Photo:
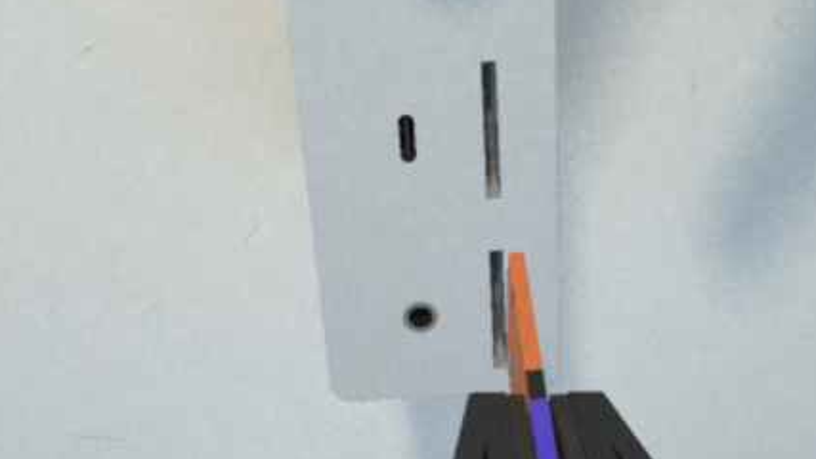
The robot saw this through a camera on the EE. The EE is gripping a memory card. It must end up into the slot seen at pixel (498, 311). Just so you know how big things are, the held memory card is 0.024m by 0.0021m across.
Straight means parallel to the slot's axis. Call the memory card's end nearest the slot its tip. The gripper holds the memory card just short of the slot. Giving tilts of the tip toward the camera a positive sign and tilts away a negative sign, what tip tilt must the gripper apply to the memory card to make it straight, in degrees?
-20°
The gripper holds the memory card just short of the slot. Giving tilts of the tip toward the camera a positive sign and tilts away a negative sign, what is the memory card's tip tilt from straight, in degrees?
+20°
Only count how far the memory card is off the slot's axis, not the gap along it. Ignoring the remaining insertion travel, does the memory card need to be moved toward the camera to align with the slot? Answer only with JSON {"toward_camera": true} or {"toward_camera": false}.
{"toward_camera": false}
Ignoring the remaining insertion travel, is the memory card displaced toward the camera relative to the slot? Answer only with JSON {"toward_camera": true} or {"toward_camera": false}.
{"toward_camera": true}
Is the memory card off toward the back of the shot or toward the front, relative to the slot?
Toward the front
